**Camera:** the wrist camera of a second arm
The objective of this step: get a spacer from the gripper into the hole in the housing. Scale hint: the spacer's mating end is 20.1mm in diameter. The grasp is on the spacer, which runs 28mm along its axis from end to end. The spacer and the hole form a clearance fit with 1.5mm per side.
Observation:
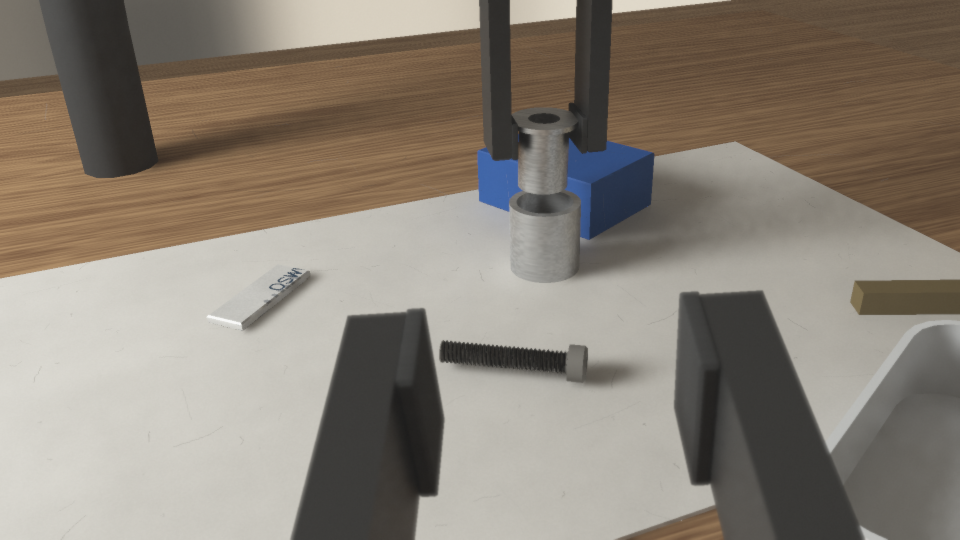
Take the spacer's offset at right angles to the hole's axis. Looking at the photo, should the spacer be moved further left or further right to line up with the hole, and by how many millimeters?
Further right, 1.0 mm

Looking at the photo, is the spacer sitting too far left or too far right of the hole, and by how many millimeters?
Too far left, 1.0 mm

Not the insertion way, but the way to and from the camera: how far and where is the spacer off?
3.9 mm too far from the camera

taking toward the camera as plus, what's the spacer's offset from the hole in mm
-3.9 mm
